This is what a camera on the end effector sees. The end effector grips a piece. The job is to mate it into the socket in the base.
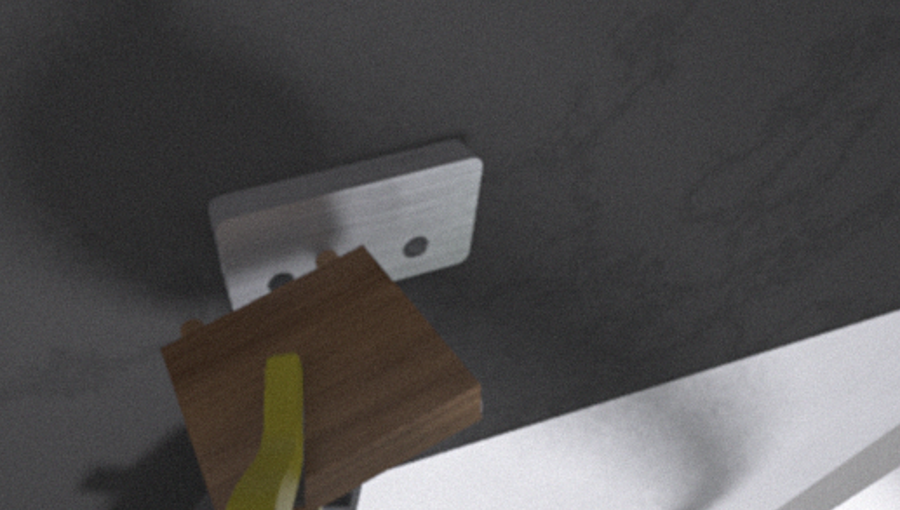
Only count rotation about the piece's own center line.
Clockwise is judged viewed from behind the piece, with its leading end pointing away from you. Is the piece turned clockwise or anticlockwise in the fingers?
Anticlockwise
